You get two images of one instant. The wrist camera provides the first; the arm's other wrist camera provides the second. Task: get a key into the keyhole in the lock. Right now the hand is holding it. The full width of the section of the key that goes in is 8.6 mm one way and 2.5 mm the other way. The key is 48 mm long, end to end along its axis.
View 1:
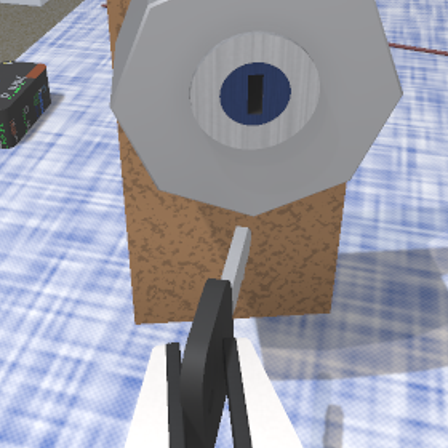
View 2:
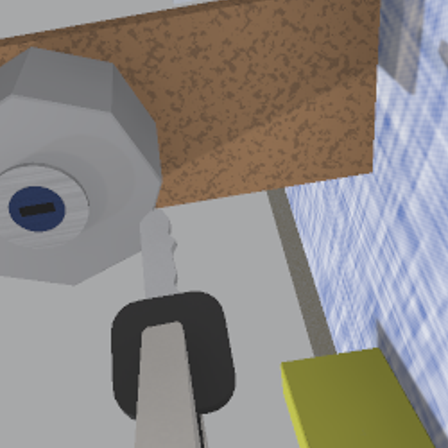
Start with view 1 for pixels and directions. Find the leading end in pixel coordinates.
(245, 234)
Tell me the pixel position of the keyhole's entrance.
(255, 94)
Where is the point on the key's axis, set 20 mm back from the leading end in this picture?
(227, 299)
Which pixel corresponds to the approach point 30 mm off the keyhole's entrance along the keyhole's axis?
(281, 181)
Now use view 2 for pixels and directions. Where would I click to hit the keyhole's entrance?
(37, 209)
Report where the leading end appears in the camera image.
(156, 212)
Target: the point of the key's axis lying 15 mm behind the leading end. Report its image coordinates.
(162, 265)
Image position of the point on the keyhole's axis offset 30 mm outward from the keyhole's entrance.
(18, 292)
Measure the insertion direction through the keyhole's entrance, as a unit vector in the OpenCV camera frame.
[-0.06, -0.51, 0.86]
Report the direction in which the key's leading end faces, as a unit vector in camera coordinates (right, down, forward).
[-0.09, -0.74, 0.67]
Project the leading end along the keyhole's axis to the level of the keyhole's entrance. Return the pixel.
(155, 197)
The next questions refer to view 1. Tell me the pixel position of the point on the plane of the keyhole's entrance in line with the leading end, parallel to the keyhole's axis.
(241, 214)
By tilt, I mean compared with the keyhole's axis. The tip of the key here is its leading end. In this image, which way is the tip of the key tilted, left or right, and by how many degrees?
Right, 16 degrees
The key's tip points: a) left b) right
b
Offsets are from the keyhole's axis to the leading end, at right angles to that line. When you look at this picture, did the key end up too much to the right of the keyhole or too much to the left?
left
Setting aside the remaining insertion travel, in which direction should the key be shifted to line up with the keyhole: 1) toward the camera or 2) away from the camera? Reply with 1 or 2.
1
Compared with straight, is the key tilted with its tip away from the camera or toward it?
It's tilted with its tip away from the camera.
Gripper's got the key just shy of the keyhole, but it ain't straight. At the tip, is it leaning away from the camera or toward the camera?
Away
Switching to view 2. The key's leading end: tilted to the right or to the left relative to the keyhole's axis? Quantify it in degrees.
4° left
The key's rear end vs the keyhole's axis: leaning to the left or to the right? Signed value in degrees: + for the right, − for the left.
4
